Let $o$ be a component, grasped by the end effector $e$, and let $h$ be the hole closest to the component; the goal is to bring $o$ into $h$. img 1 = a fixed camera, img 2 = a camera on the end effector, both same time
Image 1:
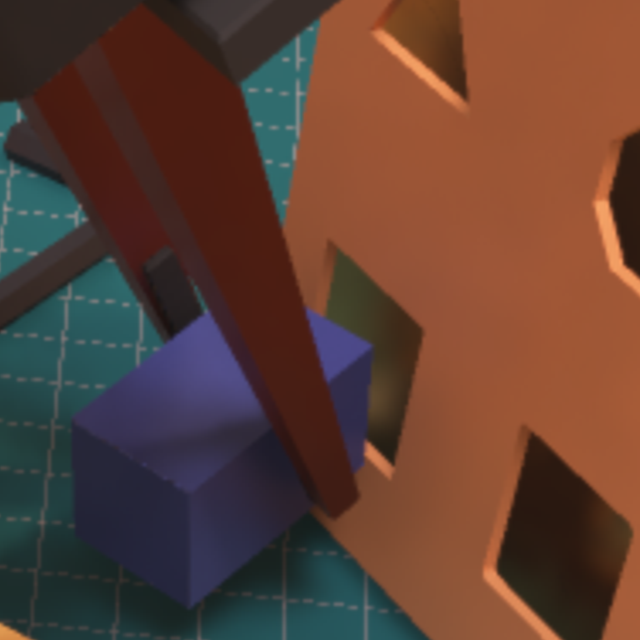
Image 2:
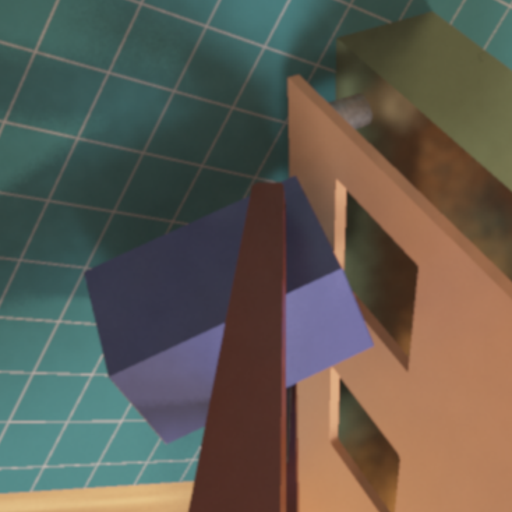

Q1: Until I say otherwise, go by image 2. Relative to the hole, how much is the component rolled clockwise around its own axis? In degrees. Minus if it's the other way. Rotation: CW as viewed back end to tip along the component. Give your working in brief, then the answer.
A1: Across its tip, its midline runs from (314, 216) to (359, 309)
Matched to the hole, that would run from (314, 218) to (358, 307)
So it's rolled about 2° clockwise
Answer: 2
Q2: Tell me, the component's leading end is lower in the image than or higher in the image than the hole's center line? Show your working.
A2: Tip at (335, 260), hole at (372, 275)
Gap along the axis ≈ 4.7 mm
Pushed straight in, it lands at (364, 249)
Its miss has a component of 27.3 px toward the top of the picture
Scale that way ≈ 6.94 px/mm
Offset = 27.3 / 6.94 = 3.9 mm
Answer: Higher
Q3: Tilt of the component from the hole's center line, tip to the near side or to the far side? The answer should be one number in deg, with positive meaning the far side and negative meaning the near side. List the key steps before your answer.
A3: If it were straight, the component would be seen about 68° from end-on
It's seen about 88° from end-on
Its back end leans 88 - 68 = 20° to the far side, so its tip points to the near side
Answer: -20
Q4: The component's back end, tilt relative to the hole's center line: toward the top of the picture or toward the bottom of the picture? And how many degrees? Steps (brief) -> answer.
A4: Tip at (335, 260)
30 mm back along its center line: (140, 351)
If it were straight, that would be at (134, 339)
The difference has a component of 12.6 px toward the bottom of the picture
At about 7.47 px/mm, that's 12.6 / 7.47 = 1.7 mm
Its back end leans asin(1.7 / 30) = 3° that way, so its tip points toward the top of the picture
Answer: 3 degrees down
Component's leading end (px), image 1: (309, 370)
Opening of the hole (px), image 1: (359, 359)
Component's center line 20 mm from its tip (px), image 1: (199, 459)
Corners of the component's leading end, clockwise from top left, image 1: (253, 275), (374, 344), (365, 464), (249, 395)
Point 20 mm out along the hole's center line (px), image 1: (219, 395)
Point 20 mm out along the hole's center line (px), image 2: (247, 326)
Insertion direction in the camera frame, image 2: [0.85, -0.32, 0.43]
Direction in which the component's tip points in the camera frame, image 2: [0.90, -0.42, 0.08]
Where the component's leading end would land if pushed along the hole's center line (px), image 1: (342, 362)
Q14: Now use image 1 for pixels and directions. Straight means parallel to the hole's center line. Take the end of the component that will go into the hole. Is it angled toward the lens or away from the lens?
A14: Away from the lens
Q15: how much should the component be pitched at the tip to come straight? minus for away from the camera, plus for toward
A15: +7°
